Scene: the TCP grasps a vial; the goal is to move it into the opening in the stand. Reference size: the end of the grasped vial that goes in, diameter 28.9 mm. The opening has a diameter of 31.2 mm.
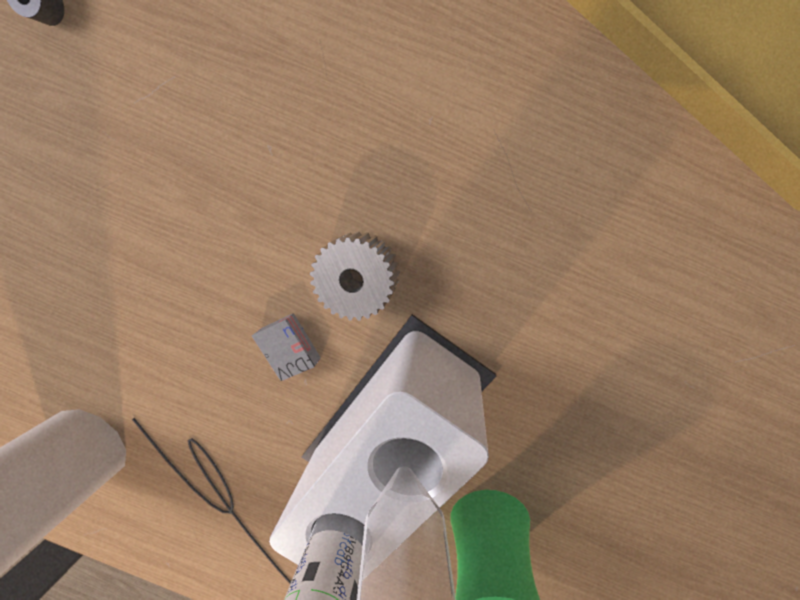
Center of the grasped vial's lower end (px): [404, 473]
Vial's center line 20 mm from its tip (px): [404, 511]
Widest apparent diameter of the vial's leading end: 17 px
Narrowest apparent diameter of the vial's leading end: 14 px
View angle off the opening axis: 43°
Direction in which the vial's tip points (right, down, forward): [-0.02, -0.29, 0.96]
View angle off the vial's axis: 41°
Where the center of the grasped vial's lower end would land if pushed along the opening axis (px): [404, 469]
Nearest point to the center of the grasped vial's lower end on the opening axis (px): [406, 475]
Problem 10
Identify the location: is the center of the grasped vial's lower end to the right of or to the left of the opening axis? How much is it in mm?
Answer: Left, 1.0 mm
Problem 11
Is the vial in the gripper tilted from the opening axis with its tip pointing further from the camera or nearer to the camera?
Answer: Further
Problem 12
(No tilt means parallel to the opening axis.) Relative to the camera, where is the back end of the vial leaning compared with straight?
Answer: Toward the camera
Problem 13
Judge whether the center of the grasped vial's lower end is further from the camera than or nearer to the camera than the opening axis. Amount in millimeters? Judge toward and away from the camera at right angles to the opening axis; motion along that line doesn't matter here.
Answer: Nearer, 0.7 mm
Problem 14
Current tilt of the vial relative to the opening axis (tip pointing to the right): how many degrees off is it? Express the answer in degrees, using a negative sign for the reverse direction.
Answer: -8
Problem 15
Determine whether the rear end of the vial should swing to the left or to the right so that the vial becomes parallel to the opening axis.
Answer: Left
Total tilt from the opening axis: 9°
